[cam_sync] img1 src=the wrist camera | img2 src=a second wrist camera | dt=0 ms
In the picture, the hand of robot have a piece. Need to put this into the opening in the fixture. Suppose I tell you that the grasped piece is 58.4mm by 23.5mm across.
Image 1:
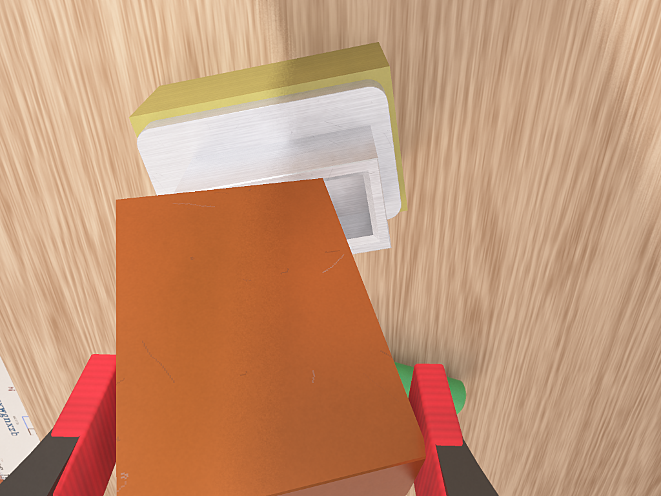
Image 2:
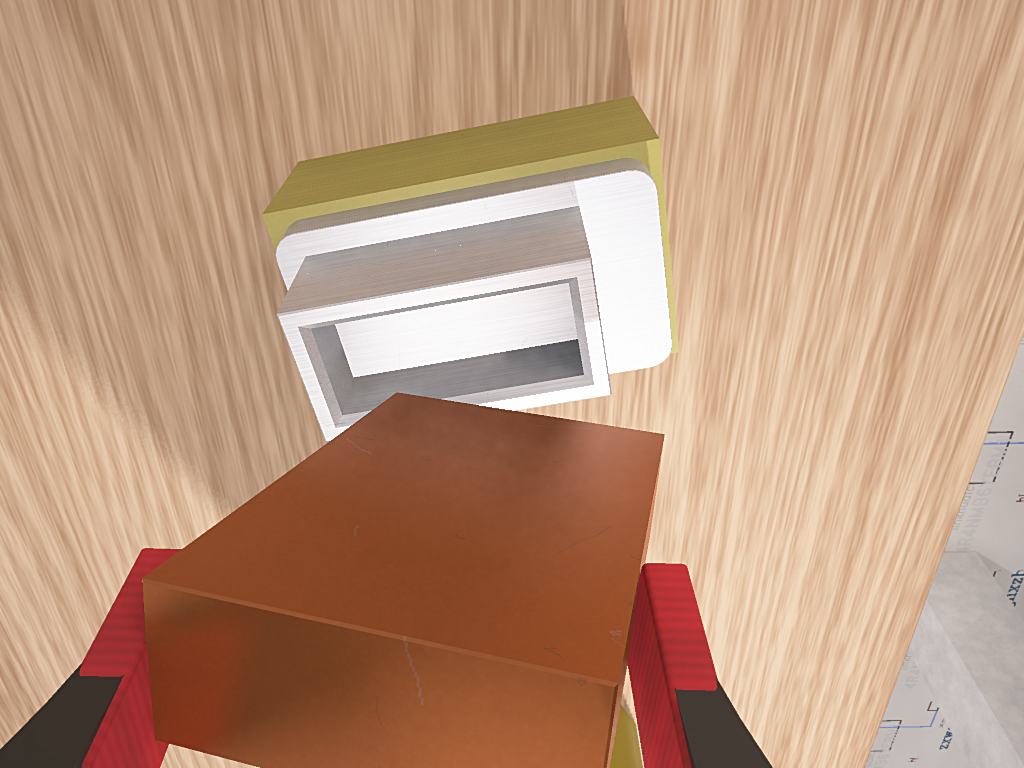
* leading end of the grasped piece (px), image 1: [226, 216]
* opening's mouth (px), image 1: [285, 222]
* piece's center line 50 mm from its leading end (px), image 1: [253, 359]
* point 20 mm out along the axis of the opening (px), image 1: [282, 253]
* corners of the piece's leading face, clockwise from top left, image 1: [115, 198], [322, 177], [316, 231], [132, 255]
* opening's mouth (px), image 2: [449, 356]
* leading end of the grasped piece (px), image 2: [521, 463]
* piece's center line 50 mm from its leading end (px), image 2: [451, 572]
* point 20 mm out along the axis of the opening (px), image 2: [444, 404]
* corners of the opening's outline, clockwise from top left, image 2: [309, 332], [569, 286], [584, 379], [341, 420]
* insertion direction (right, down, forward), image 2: [-0.01, -0.53, 0.85]
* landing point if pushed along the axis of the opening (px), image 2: [519, 408]
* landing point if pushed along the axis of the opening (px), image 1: [236, 186]

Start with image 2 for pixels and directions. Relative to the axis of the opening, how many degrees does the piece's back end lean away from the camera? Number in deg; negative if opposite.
-16

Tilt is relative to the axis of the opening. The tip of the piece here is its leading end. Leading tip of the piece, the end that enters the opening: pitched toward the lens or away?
Away

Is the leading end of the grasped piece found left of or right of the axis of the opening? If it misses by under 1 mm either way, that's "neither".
right

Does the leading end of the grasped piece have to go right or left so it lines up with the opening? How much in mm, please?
left, 16.7 mm

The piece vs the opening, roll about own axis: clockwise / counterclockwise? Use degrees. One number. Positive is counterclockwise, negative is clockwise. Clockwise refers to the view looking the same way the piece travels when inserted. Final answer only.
-14

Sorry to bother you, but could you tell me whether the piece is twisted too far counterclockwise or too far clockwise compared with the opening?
Clockwise

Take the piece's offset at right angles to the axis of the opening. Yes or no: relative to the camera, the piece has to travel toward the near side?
Yes

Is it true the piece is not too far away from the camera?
No

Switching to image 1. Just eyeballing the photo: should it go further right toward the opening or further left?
It should go further right.

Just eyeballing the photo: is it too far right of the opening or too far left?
It's too far left.
